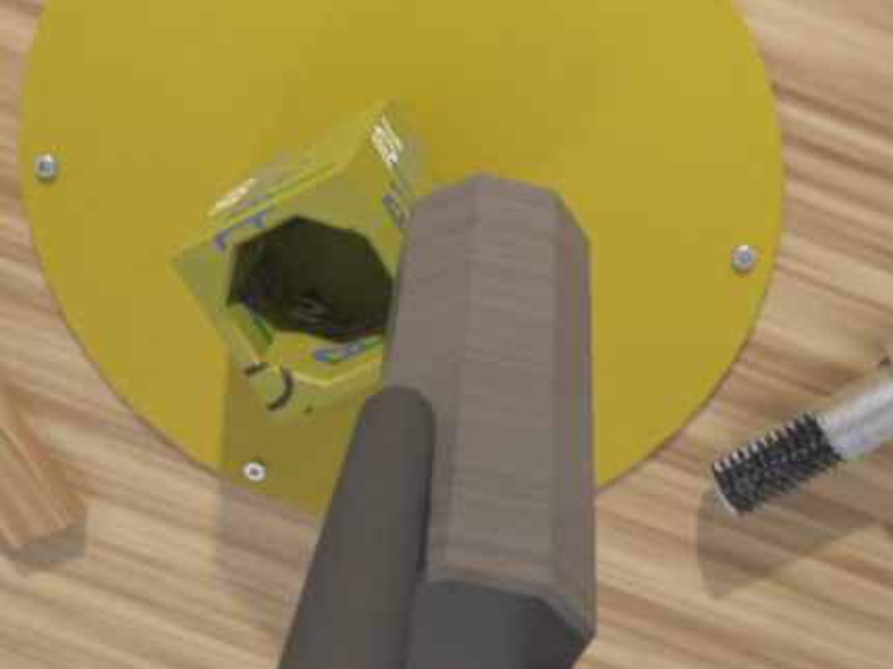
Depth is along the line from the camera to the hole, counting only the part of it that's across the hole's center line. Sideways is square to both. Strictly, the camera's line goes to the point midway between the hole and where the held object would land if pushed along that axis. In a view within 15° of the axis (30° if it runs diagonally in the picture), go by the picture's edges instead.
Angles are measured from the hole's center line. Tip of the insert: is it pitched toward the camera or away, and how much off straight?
Toward, 19°
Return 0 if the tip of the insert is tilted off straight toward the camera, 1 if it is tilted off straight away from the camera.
0
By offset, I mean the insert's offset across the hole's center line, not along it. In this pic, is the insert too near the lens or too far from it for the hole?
Too near
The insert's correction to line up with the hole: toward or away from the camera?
Away
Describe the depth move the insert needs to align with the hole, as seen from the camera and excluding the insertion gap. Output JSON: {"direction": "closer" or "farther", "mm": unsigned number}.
{"direction": "farther", "mm": 29}
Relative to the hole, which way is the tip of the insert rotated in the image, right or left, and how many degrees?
Left, 9 degrees
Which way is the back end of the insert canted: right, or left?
It's canted right.
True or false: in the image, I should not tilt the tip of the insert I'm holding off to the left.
True
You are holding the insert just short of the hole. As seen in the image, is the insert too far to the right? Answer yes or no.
Yes
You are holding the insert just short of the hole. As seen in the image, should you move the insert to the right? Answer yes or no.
No
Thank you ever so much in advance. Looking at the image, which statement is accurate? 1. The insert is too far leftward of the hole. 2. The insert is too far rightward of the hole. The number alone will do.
2
